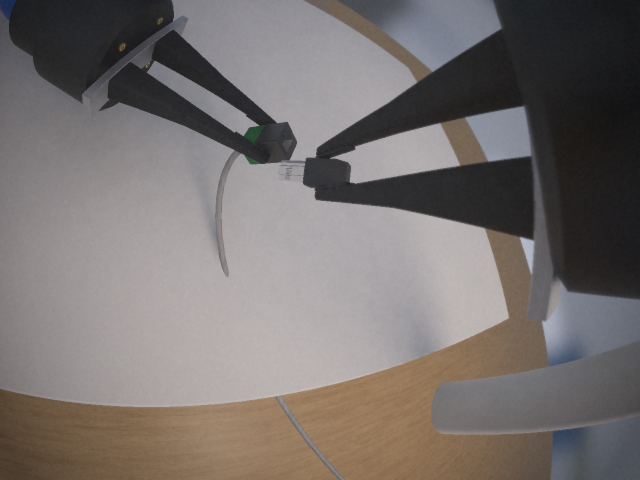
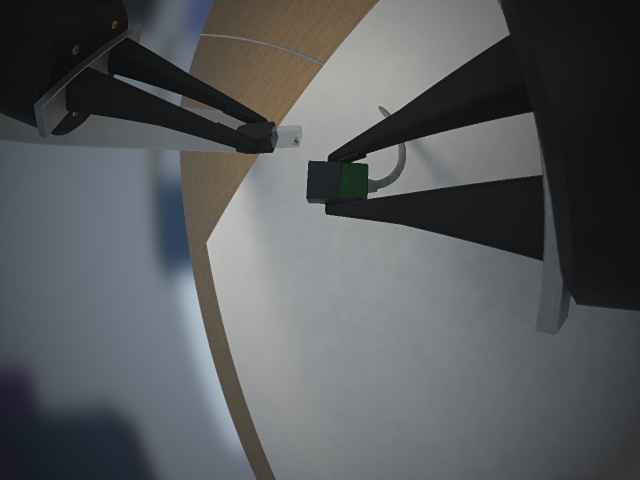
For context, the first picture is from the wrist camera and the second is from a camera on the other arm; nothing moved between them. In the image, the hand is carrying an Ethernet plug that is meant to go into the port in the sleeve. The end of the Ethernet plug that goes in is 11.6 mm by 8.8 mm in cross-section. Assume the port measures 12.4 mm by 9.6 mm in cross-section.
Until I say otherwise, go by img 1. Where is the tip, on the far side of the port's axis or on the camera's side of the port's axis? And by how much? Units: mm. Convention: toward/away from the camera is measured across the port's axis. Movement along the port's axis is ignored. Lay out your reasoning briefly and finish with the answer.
Img 1: tip at (282, 171), port at (287, 141)
Img 2: tip at (300, 136), port at (308, 182)
Let g be the gap along the axis, d the offset away from img 1's camera, and s the offset downward in img 1
s ≈ 17.3 mm
In img 1 it looks -4.4 mm out along the axis: 0.88 g + 0.48 d - 0.03 s = -4.4
In img 2 it looks -25.4 mm across the axis (down is positive): 0.86 d - 0.51 s = -25.4
Solving: g = 6.1 mm, d = -19.3 mm
Answer: 19.3 mm to the camera's side
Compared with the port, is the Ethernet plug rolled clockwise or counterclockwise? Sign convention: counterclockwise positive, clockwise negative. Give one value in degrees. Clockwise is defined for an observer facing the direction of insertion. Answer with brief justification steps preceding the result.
Across its tip, its midline runs from (281, 181) to (283, 161)
Matched to the port, that would run from (279, 179) to (285, 163)
So it's rolled about 31° counterclockwise
Answer: 31
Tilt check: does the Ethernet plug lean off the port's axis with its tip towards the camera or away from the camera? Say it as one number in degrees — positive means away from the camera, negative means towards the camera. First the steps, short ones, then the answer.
If it were straight, the Ethernet plug would be seen about 60° from end-on
It's seen about 65° from end-on
Its tail end leans 65 - 60 = 5° away from the camera, so its tip points towards the camera
Answer: -5
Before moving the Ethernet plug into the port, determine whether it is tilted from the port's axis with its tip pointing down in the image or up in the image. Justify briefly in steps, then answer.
Tip at (282, 171)
30 mm back along its center line: (334, 174)
If it were straight, that would be at (333, 169)
The difference has a component of 5.1 px down in the image
At about 1.92 px/mm, that's 5.1 / 1.92 = 2.7 mm
Its tail end leans asin(2.7 / 30) = 5° that way, so its tip points up in the image
Answer: Up
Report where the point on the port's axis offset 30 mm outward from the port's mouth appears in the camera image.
(333, 138)
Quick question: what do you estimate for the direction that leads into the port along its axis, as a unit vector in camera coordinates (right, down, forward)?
[-0.92, -0.07, 0.39]
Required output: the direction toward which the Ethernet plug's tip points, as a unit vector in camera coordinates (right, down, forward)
[-0.95, -0.13, 0.29]
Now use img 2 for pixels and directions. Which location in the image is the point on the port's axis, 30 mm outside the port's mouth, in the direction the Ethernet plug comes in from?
(252, 181)
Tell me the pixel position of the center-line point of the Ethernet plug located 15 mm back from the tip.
(273, 137)
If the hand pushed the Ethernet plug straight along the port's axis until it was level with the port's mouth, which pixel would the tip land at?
(311, 136)
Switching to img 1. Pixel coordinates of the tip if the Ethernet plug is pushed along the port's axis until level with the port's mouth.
(273, 171)
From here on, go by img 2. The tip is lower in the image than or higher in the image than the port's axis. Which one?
Higher
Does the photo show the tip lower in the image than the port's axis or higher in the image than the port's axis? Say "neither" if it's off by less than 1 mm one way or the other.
Higher
